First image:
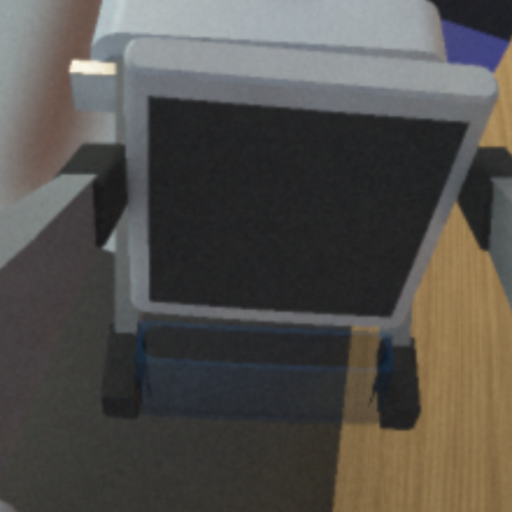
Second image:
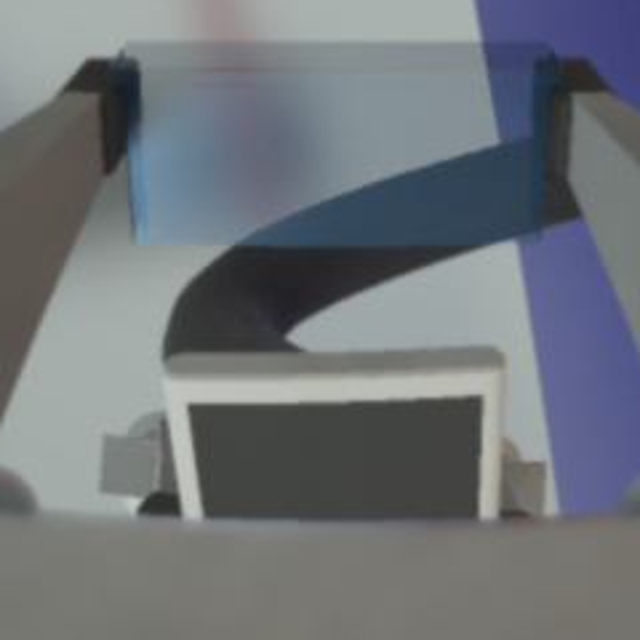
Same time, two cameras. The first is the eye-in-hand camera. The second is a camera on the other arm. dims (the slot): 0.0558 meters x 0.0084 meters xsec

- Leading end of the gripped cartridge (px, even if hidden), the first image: (269, 306)
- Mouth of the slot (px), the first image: (265, 347)
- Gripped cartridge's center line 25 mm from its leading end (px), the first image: (282, 237)
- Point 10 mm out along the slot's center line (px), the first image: (268, 326)
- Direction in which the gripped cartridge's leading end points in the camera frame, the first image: [-0.12, 0.69, 0.71]
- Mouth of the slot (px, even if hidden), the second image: (336, 229)
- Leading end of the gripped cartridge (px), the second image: (333, 362)
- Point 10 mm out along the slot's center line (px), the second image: (336, 289)
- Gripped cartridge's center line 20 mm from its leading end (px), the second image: (338, 457)
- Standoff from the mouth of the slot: 26.1 mm
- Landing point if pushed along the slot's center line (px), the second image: (332, 215)
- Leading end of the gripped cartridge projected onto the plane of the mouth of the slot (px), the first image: (262, 366)
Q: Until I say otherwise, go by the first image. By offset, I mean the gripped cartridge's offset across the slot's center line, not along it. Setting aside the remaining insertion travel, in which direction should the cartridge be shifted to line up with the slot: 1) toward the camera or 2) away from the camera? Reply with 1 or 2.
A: 2
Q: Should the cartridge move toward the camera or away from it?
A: away
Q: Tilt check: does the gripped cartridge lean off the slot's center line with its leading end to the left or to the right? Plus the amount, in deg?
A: Left, 2 degrees
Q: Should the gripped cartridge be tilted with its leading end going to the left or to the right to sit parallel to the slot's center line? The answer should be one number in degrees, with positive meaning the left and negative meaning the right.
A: -2
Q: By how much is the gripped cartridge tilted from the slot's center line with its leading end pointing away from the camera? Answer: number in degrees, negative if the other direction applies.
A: +1
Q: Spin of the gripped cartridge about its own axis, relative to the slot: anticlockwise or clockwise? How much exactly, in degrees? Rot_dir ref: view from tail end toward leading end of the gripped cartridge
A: 0 degrees
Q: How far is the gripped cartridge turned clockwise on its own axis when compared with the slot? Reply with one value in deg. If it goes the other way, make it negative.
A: 0
